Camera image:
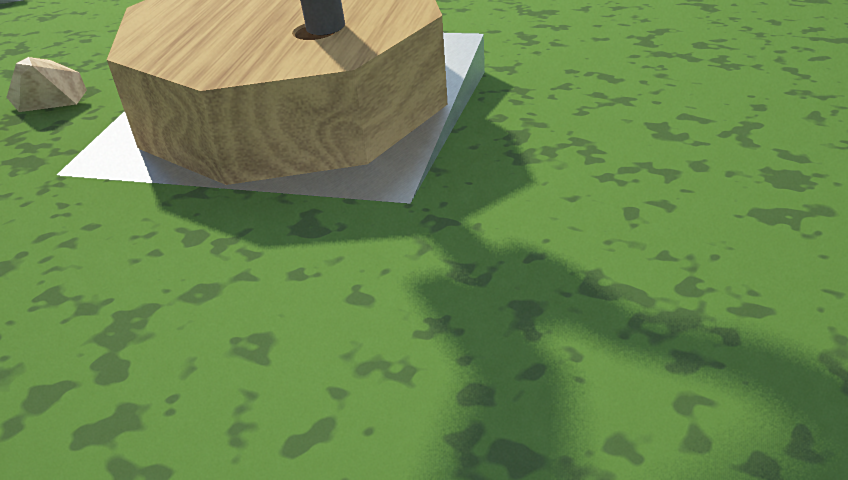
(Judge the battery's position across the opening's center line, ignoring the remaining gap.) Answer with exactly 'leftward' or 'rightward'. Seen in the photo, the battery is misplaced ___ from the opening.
rightward
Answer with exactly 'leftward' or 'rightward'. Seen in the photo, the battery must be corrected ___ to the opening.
leftward
